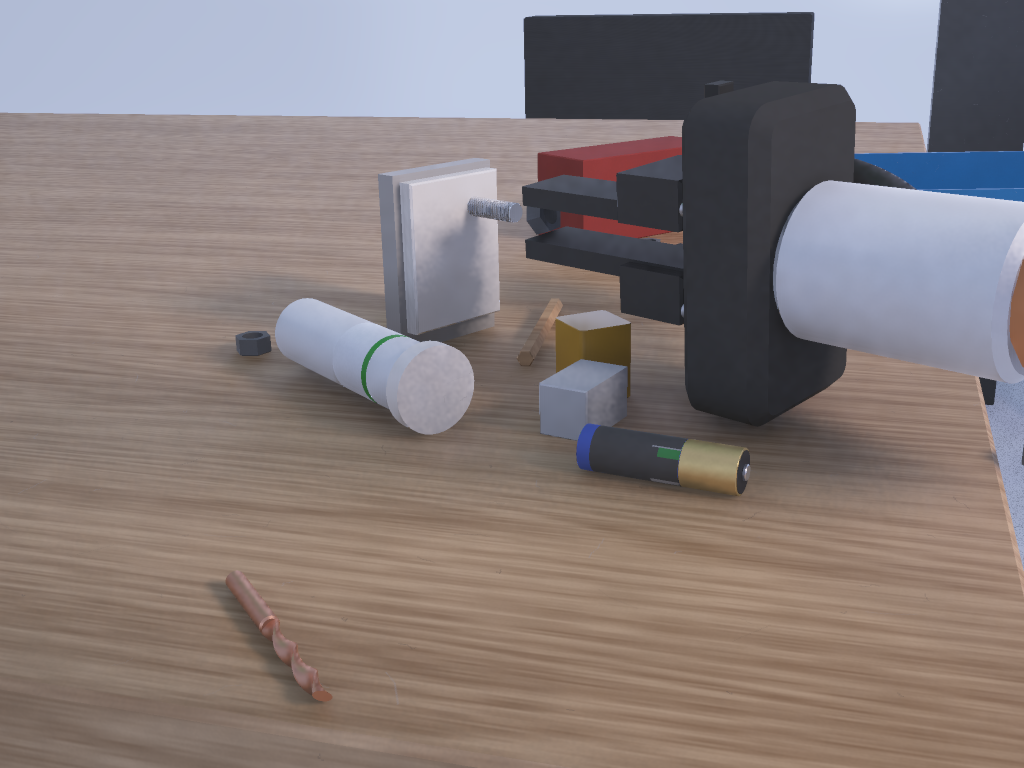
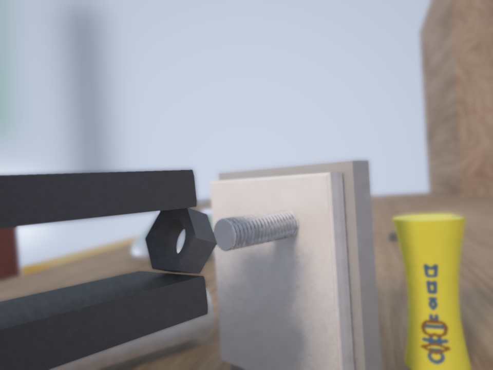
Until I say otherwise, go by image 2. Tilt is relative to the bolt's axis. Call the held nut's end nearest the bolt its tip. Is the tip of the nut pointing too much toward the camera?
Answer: No
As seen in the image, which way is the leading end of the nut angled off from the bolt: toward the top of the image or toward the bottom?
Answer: bottom
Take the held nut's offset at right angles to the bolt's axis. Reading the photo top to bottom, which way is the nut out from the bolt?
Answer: Toward the bottom
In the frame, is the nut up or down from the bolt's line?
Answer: It's down from the line in the frame.
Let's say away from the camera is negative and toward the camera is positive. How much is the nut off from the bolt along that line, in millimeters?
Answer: +1 mm
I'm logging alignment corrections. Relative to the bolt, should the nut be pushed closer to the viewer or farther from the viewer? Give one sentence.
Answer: It should be pushed farther from the viewer.
